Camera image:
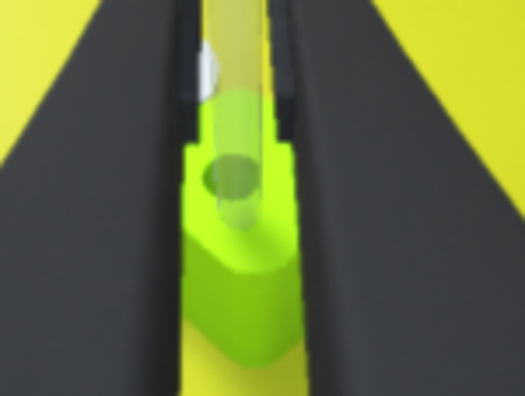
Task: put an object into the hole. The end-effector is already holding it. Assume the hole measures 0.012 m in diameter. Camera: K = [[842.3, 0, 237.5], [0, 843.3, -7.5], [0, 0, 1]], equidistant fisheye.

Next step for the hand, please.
Move the object 10.9 mm farther from the camera. Then push it straight in.
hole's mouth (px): (232, 176)
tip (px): (239, 214)
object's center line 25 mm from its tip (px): (237, 125)
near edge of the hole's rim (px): (233, 200)
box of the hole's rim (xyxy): [202, 153, 262, 200]
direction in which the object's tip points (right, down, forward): [0.02, 0.78, 0.63]
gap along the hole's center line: 2.2 mm
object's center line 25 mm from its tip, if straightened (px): (237, 125)
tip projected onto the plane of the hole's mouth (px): (240, 221)
